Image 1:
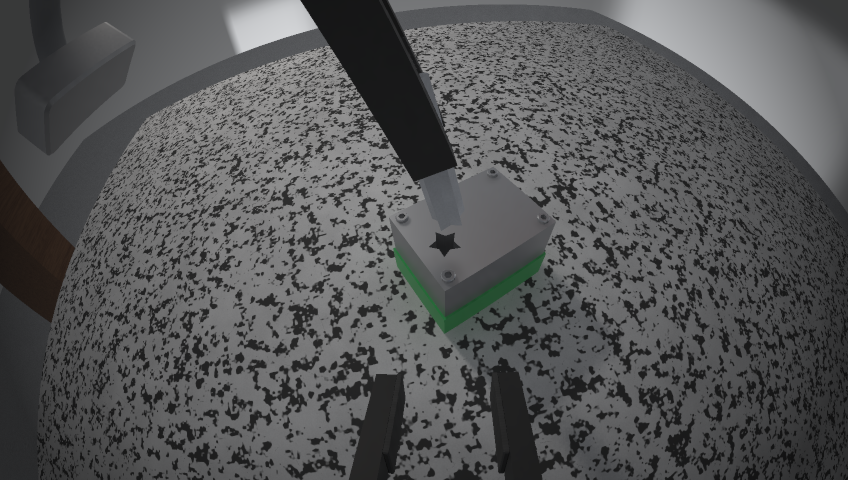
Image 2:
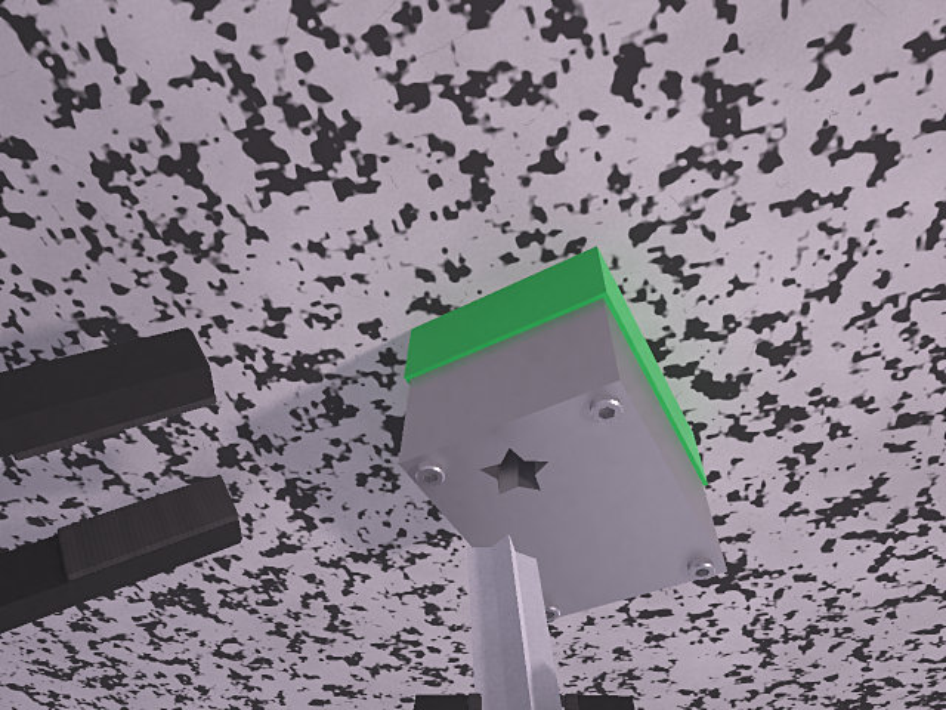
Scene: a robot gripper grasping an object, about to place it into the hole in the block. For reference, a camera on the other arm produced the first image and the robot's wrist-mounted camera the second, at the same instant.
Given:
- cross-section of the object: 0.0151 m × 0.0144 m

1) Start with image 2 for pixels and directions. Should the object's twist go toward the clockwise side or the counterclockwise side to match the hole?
counterclockwise
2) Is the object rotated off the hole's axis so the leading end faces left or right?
Left
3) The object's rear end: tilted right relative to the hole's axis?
Yes
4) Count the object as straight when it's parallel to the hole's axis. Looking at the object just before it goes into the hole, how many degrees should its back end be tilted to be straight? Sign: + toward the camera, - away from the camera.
-11.4°
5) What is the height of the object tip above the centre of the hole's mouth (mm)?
22.9 mm
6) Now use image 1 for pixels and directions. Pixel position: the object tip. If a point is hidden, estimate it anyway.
(449, 219)
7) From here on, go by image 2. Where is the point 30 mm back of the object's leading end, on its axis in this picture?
(511, 678)
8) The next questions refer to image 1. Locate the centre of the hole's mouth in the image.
(444, 243)
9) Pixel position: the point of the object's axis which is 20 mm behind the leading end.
(439, 185)
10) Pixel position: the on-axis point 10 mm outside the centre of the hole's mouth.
(444, 230)
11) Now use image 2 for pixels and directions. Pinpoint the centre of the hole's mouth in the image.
(515, 473)
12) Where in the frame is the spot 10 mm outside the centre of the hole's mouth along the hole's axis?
(516, 506)
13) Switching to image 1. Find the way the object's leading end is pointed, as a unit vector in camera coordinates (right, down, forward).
[0.26, 0.63, 0.73]
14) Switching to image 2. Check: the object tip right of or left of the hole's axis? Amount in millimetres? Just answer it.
Left, 3.9 mm
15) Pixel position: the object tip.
(498, 559)
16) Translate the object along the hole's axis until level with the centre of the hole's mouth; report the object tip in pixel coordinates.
(498, 478)
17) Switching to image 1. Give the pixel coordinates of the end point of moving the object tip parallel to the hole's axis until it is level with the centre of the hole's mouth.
(449, 249)
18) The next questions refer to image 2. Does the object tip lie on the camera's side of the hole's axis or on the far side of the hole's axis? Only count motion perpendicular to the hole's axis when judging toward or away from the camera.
Far side
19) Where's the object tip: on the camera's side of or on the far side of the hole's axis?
Far side
